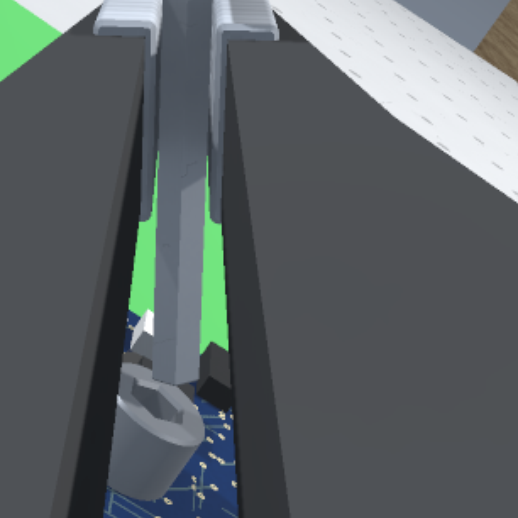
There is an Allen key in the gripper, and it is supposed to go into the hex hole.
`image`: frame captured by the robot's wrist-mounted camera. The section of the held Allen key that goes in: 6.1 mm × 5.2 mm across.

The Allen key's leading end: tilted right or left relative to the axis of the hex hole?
Right
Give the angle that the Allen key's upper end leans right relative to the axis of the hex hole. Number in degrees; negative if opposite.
-30
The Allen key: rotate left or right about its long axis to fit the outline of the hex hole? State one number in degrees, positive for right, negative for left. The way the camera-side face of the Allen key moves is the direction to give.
-2
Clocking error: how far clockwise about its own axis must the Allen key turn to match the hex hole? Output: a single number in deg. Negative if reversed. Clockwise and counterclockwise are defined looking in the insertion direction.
2
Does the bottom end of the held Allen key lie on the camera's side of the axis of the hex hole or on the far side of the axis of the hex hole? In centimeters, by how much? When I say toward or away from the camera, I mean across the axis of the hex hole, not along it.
0.0 cm
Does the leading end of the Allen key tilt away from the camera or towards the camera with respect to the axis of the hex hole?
Away
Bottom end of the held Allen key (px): [175, 375]
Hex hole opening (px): [157, 400]
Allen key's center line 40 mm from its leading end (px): [186, 27]
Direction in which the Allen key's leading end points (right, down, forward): [-0.04, 0.98, 0.19]
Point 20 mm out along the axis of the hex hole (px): [256, 261]
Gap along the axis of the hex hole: 0.4 cm
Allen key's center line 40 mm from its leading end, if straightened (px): [377, 87]
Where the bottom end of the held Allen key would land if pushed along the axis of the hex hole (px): [158, 400]
